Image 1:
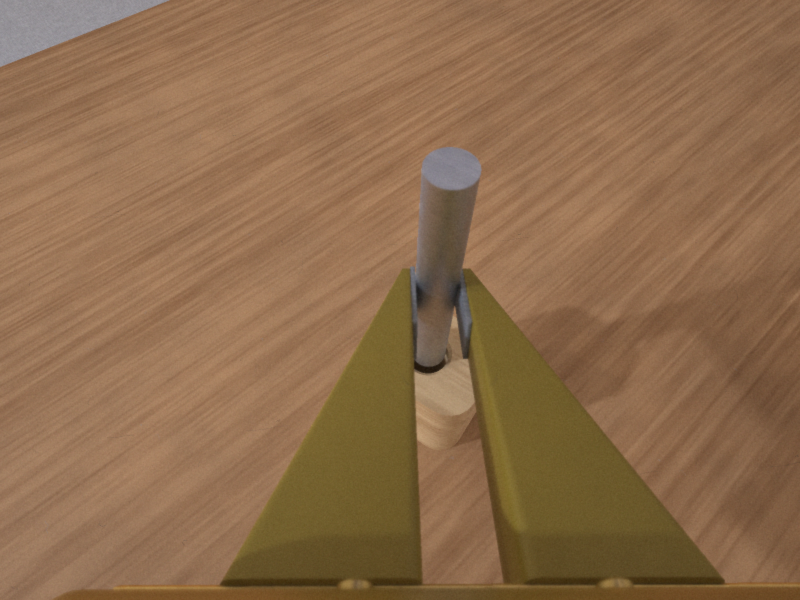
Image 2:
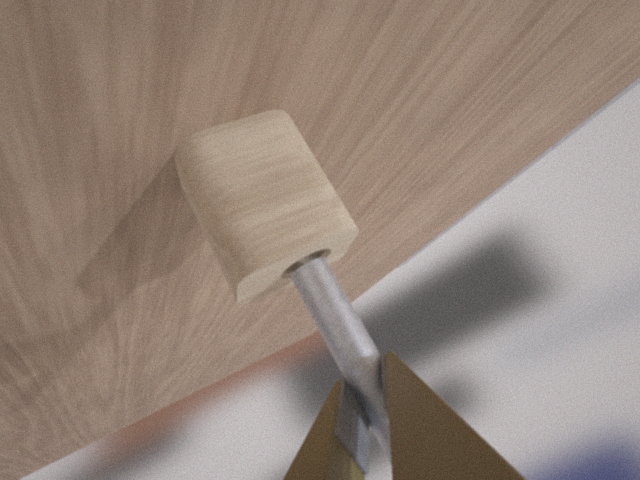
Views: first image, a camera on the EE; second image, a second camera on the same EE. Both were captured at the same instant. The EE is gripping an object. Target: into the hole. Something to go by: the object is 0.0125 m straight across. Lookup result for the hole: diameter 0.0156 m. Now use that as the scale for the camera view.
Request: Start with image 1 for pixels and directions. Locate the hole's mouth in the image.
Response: x=427, y=352

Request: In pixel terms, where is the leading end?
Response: x=428, y=350

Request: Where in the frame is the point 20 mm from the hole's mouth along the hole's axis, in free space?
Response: x=431, y=327

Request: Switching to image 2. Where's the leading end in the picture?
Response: x=308, y=267

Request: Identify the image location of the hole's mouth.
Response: x=306, y=263

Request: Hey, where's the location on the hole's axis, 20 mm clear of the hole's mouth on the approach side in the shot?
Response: x=337, y=320

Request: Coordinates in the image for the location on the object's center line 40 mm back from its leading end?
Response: x=373, y=386

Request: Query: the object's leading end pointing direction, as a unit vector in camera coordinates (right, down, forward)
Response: [-0.48, -0.83, 0.28]

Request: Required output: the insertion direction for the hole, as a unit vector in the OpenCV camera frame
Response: [-0.48, -0.83, 0.28]

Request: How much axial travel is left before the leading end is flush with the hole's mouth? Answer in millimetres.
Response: 1 mm

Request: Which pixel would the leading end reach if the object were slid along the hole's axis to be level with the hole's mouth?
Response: x=305, y=264

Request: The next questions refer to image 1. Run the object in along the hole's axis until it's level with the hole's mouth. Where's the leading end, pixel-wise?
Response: x=428, y=352

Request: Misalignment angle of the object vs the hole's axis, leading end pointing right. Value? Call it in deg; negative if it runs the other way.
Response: 0
